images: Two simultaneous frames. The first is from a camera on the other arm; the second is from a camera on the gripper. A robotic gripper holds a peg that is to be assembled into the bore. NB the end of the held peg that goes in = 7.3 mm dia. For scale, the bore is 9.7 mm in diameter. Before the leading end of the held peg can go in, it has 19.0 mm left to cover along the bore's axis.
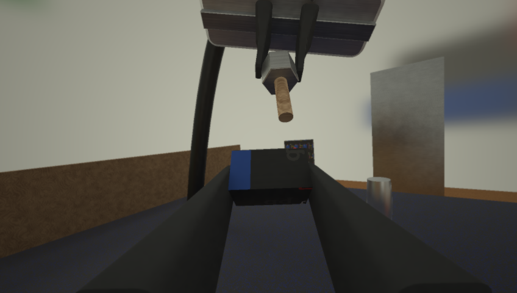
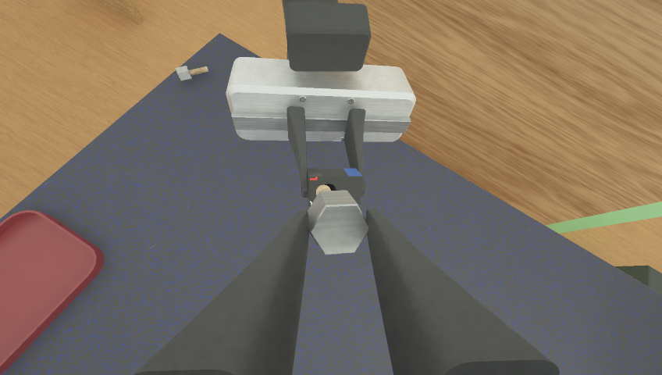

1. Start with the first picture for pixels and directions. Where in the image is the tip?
x=285, y=117
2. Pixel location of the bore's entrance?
x=277, y=158
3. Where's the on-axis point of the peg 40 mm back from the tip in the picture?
x=278, y=67
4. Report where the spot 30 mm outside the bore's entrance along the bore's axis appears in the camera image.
x=274, y=112
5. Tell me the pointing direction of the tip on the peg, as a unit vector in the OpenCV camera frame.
[0.05, 0.85, -0.53]
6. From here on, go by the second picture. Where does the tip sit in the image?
x=323, y=192
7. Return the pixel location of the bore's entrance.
x=328, y=191
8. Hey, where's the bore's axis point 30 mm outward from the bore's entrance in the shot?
x=336, y=213
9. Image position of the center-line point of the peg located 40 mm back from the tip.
x=339, y=227
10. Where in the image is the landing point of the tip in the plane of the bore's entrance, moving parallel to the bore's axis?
x=319, y=180
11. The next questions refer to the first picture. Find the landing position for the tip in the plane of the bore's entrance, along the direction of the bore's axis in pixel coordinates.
x=289, y=149
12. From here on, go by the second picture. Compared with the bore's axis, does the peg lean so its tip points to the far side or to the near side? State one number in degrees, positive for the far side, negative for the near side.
+1.8
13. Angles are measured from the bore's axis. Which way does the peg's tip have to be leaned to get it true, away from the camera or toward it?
Toward
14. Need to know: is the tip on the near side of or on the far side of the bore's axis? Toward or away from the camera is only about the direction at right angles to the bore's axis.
Near side
